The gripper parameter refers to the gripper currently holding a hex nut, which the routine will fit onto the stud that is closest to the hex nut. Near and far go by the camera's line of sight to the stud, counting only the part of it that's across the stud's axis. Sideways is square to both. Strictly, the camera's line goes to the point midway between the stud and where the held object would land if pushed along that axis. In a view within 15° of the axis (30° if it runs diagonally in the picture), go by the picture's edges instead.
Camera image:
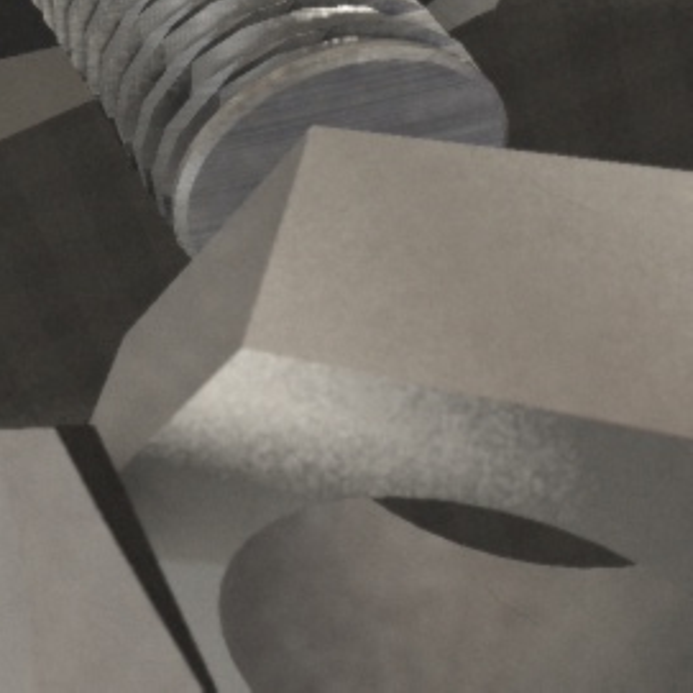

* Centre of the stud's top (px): (343, 183)
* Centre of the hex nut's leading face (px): (514, 412)
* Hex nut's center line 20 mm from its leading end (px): (479, 675)
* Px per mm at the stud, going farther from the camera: 9.9
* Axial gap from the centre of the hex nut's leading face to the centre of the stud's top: 21.0 mm
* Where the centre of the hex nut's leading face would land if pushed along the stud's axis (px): (342, 183)

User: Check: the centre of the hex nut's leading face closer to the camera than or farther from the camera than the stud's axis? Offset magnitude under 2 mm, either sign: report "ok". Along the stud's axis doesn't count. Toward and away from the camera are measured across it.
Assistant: ok

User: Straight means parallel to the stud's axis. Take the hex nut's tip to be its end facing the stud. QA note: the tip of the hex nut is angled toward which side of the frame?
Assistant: Right
